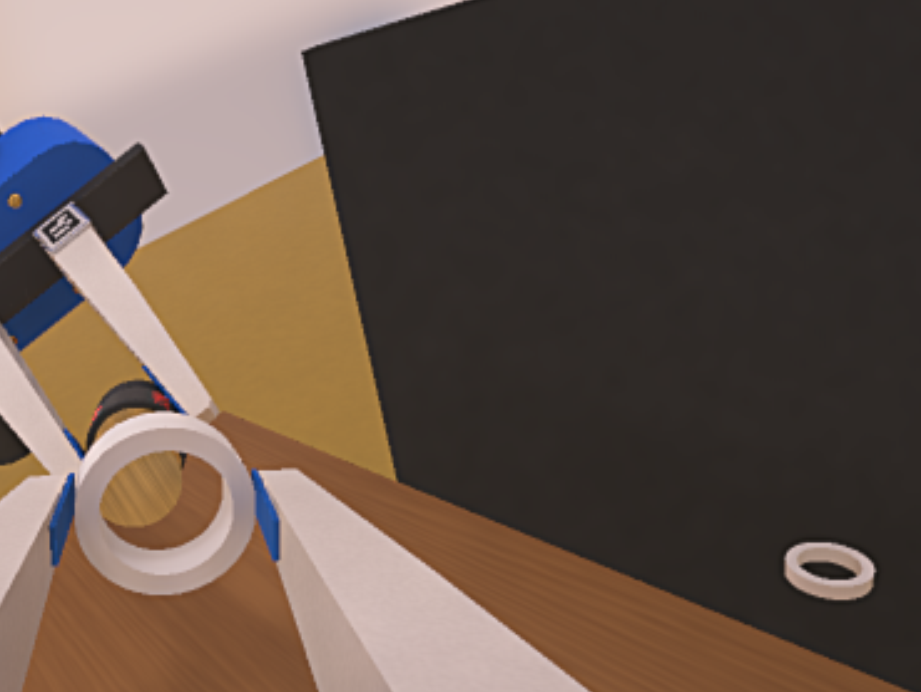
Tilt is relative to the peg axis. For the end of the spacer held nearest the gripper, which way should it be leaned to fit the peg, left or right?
left
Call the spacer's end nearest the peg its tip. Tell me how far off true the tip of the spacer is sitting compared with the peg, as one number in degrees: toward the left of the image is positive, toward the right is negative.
6°
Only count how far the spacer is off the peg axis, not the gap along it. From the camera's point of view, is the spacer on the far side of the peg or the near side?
The near side
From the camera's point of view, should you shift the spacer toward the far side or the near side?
The far side
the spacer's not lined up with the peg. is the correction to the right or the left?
to the left
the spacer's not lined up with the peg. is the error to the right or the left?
to the right
